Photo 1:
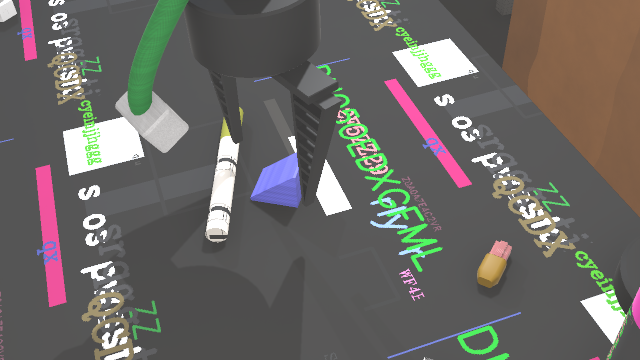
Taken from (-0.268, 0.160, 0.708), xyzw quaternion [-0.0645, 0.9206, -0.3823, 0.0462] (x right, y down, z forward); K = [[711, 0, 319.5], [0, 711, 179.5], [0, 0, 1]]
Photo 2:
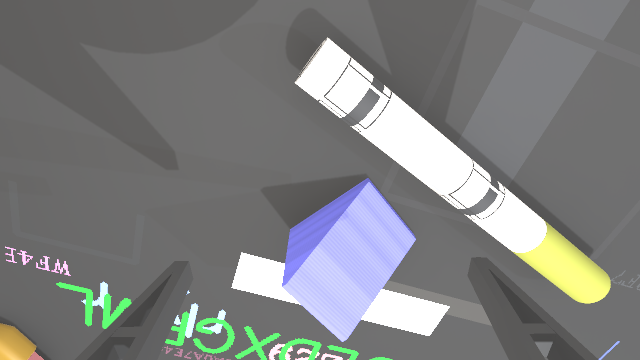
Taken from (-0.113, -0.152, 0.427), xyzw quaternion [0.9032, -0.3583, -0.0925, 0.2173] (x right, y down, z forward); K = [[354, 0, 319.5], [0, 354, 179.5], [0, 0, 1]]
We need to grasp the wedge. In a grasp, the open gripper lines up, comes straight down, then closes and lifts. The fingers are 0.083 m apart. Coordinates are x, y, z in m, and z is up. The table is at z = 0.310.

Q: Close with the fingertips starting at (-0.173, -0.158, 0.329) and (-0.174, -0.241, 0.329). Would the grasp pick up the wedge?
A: Yes
